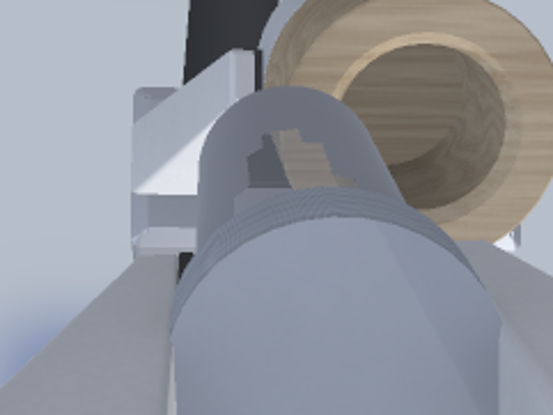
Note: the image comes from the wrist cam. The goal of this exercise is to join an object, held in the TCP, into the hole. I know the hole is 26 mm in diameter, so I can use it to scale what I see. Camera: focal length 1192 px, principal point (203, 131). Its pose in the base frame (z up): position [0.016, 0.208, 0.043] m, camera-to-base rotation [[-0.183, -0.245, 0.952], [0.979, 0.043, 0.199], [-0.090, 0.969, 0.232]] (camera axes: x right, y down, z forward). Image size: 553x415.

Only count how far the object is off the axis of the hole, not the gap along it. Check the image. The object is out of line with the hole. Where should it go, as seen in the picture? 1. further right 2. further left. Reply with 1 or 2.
1
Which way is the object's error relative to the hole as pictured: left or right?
Left
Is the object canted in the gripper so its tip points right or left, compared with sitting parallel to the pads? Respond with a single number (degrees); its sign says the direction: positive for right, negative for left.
0.0
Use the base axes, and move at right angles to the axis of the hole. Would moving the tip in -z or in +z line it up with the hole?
-z
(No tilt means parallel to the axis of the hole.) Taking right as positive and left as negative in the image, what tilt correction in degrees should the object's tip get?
-2.0°
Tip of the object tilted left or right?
Right
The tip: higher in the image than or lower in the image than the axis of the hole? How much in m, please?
0.003 m lower
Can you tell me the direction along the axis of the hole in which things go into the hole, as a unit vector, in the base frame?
[0.99, 0.15, 0.00]
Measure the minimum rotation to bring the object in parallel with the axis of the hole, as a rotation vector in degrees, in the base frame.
[0, -1, -2]
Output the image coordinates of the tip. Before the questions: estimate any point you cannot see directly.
(287, 171)
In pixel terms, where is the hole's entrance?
(423, 131)
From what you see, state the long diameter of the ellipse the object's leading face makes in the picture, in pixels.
161
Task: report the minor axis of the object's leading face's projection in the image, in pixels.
153
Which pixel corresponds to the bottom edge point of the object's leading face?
(285, 247)
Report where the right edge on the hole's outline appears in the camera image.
(509, 130)
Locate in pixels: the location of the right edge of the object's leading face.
(367, 171)
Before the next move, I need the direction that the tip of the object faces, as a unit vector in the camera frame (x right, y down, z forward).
[0.00, -0.25, 0.97]
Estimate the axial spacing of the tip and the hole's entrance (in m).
0.012
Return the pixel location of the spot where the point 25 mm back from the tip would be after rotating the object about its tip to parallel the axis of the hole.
(308, 226)
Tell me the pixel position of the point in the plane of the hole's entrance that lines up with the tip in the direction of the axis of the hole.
(279, 149)
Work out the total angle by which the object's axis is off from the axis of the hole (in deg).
2.2
